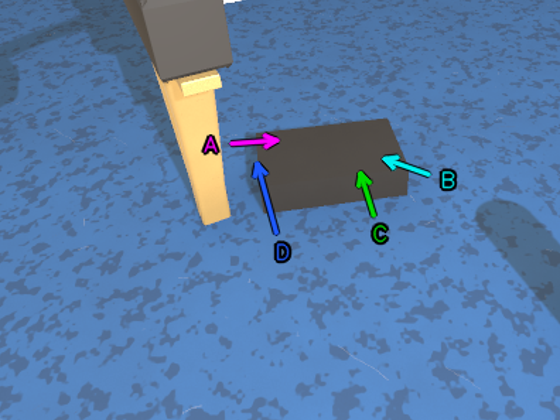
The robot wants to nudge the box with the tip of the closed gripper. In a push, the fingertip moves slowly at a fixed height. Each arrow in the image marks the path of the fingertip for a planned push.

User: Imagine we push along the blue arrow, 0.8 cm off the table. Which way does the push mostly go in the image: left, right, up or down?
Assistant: up

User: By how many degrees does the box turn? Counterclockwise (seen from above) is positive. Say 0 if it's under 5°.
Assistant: -40
